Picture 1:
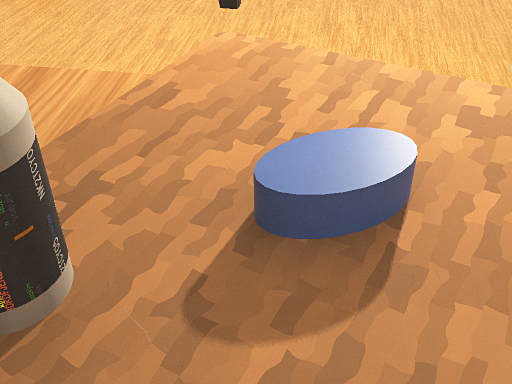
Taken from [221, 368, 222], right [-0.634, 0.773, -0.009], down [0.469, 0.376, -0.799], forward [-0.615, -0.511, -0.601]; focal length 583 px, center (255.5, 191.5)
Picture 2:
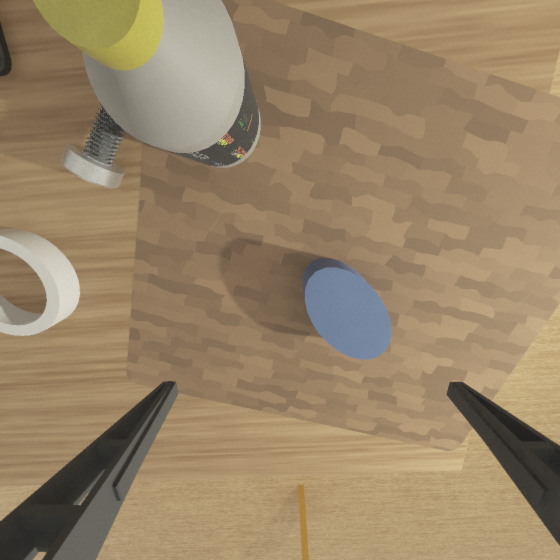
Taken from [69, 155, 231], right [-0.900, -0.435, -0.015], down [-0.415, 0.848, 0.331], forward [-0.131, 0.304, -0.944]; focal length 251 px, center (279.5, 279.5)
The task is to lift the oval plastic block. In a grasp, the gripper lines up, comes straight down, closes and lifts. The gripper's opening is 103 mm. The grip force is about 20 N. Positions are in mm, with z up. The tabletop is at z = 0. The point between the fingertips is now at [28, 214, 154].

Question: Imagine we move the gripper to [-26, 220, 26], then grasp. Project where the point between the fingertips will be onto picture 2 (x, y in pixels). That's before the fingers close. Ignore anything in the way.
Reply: [346, 308]

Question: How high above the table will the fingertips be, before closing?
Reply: 26 mm

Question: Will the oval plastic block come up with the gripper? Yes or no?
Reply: Yes
